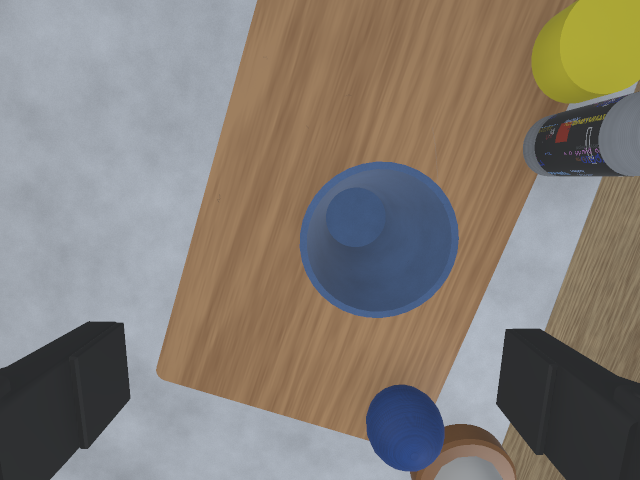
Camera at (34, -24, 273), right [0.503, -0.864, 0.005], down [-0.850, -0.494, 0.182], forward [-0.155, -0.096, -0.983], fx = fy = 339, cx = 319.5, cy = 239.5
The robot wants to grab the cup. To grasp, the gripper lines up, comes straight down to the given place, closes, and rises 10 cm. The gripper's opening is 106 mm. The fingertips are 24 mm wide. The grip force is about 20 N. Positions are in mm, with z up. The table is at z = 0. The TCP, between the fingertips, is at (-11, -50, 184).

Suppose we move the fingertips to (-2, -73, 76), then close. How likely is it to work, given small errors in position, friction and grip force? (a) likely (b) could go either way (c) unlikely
a
